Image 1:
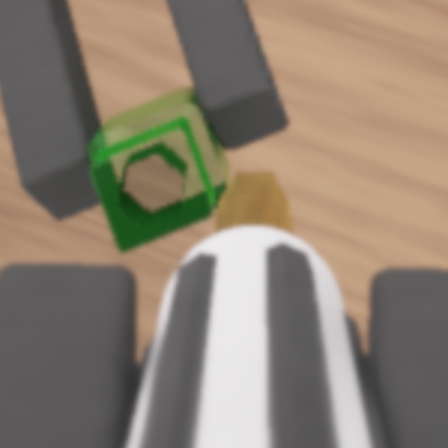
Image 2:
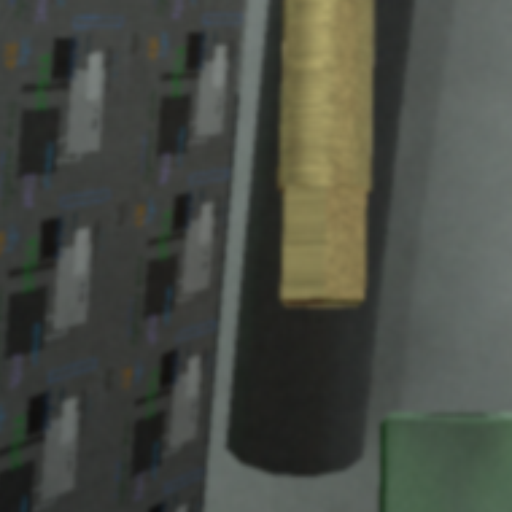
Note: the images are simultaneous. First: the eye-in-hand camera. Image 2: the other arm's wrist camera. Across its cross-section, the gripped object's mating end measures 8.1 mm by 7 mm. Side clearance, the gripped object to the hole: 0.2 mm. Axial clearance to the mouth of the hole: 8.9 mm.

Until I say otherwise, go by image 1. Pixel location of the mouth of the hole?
(150,191)

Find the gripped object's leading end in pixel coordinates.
(254,202)

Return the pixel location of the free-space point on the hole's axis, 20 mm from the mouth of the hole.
(136,231)

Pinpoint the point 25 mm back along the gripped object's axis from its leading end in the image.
(253,259)

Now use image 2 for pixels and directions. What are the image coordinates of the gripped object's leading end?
(322,305)

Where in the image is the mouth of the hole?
(456,415)

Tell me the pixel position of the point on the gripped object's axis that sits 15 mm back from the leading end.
(326,133)

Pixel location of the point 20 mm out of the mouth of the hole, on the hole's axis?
(456,171)

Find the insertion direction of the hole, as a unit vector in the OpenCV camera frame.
[0.00, 0.97, -0.23]

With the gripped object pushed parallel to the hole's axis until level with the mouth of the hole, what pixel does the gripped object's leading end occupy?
(319,412)

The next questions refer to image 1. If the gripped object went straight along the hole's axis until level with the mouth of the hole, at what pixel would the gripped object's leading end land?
(254,186)

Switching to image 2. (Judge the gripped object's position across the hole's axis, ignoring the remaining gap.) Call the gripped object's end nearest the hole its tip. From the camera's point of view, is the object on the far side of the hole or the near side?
The far side

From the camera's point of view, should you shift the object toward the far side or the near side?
The near side

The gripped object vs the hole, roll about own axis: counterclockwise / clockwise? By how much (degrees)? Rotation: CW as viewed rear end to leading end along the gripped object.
clockwise, 22°

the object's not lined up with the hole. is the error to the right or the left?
to the left

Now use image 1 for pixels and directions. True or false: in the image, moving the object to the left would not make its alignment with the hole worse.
True

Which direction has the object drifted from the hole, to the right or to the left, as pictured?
It has drifted to the right.

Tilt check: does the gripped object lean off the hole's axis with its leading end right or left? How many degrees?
0°
